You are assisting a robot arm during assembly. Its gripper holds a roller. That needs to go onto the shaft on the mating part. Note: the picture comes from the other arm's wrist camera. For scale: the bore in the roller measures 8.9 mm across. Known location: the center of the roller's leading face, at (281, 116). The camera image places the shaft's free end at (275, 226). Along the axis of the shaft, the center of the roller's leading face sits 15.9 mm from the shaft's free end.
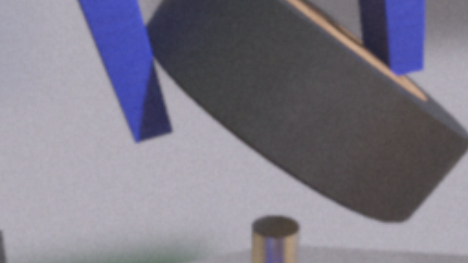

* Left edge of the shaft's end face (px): (251, 225)
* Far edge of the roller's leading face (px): (277, 80)
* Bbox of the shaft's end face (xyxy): [251, 214, 300, 238]
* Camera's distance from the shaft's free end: 11.0 cm
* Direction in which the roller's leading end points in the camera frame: [-0.58, 0.70, 0.41]
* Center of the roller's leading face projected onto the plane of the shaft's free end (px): (279, 198)
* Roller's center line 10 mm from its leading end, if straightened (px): (282, 61)
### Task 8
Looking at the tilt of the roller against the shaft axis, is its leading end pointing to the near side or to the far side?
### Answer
Near side
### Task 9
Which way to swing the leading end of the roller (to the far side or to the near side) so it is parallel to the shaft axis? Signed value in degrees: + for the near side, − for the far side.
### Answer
-4
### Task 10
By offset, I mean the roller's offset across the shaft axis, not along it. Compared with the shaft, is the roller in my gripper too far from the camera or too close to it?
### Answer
It's too far from the camera.
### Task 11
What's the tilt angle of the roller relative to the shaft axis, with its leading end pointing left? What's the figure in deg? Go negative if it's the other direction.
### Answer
35
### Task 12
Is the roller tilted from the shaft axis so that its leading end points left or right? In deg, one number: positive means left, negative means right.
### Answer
35
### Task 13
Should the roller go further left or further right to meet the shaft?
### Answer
left
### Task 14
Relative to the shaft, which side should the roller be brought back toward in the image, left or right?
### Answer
Left
